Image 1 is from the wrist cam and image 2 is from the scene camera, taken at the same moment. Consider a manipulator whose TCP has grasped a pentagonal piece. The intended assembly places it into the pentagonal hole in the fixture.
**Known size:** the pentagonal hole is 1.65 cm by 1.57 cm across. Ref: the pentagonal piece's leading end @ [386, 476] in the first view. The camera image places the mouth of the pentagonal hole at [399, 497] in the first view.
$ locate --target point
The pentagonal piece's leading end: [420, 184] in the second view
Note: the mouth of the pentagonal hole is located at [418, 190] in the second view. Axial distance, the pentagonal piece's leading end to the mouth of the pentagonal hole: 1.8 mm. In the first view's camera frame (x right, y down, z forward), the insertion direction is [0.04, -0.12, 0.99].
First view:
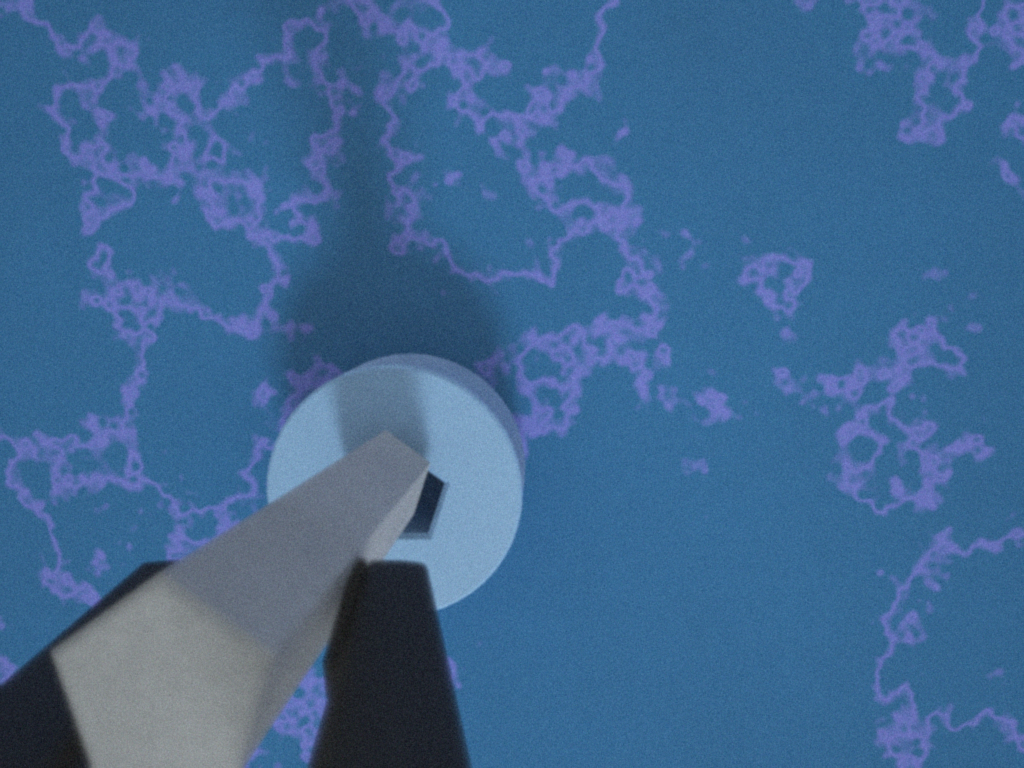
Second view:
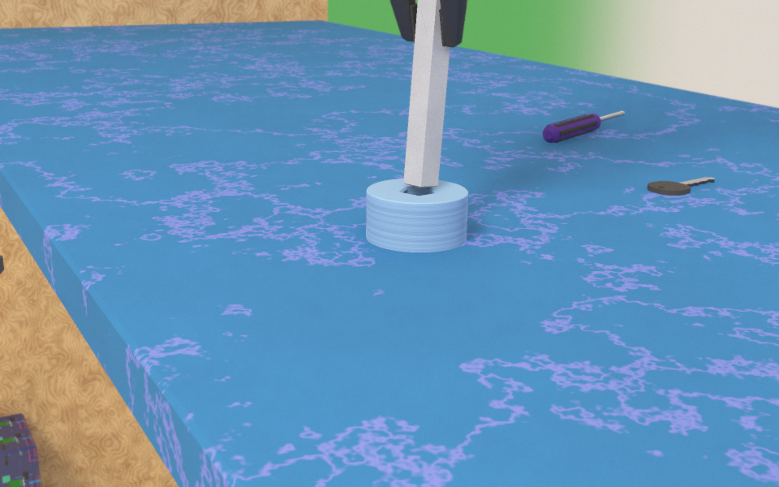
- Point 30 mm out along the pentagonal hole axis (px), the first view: [367, 547]
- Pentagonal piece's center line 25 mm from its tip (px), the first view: [360, 501]
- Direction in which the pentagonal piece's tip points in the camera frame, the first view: [0.02, -0.05, 1.00]
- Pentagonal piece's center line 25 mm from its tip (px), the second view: [424, 131]
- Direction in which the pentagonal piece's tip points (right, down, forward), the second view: [-0.07, 0.97, 0.25]
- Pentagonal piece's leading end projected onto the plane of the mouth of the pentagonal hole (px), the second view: [420, 188]
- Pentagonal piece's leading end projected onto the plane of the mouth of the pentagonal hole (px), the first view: [388, 473]

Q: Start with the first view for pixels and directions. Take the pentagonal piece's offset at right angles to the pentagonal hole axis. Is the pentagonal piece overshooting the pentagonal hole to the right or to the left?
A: left

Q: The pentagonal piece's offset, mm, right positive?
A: -2.1 mm

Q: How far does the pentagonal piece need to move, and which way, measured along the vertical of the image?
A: 4.4 mm toward the bottom

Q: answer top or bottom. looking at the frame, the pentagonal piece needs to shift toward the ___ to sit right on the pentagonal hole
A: bottom

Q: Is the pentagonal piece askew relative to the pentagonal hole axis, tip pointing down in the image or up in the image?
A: Down

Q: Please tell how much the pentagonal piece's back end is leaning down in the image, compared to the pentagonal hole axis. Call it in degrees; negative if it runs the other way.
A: -4.2

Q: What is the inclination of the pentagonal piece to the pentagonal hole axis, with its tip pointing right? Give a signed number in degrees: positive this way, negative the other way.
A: -0.9

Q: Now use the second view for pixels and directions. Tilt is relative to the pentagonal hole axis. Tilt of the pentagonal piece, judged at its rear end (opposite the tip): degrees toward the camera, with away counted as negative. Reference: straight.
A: -2.9°

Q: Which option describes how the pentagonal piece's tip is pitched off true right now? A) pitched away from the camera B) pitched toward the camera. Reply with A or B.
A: B
